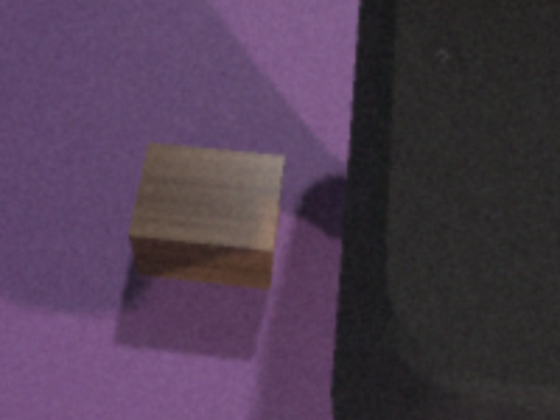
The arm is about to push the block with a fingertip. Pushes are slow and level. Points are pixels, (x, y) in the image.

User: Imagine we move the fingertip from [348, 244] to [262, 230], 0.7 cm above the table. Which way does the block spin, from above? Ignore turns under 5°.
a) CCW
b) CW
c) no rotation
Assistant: c
